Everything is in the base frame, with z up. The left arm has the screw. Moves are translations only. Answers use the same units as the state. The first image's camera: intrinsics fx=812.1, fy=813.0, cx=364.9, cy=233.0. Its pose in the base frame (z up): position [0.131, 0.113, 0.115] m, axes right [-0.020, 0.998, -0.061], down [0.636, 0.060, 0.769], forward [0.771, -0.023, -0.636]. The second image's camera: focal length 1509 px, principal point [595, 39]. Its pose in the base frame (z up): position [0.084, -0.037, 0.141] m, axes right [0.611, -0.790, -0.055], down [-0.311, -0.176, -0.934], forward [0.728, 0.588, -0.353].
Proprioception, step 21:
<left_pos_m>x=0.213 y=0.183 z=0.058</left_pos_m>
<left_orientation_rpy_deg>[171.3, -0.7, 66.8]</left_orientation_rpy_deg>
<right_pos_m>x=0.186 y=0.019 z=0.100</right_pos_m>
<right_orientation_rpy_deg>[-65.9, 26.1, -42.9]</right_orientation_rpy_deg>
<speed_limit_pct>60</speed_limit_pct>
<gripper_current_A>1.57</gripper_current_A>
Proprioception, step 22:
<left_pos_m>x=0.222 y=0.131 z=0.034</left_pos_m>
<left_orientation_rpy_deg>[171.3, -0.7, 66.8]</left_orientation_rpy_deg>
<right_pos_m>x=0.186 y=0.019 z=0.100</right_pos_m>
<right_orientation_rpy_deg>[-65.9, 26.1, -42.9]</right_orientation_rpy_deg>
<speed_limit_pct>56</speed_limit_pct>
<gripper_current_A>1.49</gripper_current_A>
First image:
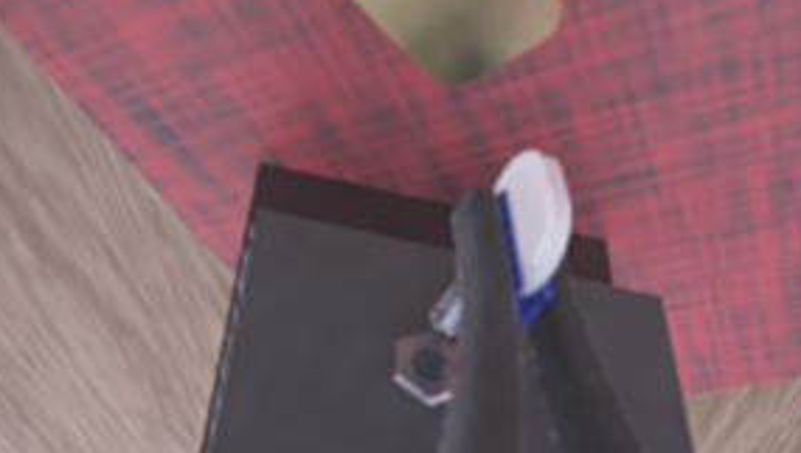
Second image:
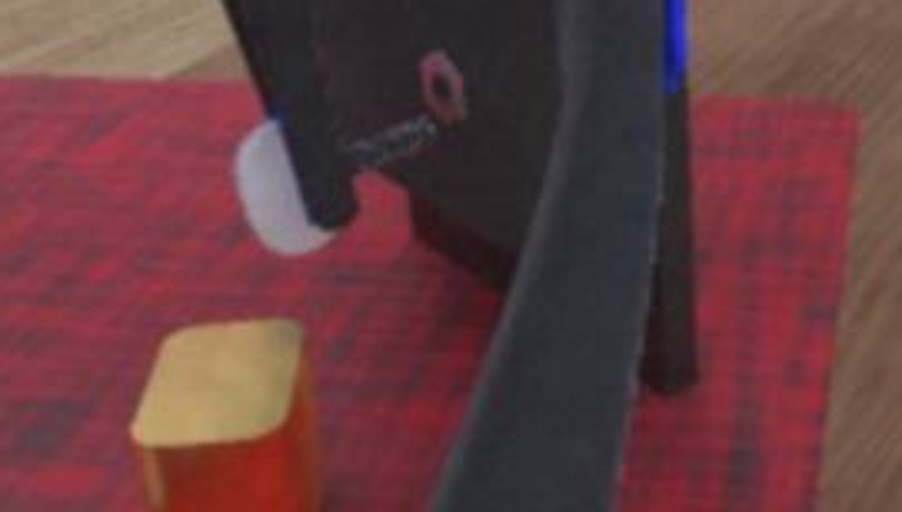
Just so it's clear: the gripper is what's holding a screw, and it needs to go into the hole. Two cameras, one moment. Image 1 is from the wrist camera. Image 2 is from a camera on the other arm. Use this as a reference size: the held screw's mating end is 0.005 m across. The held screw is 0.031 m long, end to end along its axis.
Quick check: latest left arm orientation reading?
[171.3, -0.7, 66.8]
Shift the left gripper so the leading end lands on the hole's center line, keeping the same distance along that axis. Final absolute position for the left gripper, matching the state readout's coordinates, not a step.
x=0.222 y=0.130 z=0.041
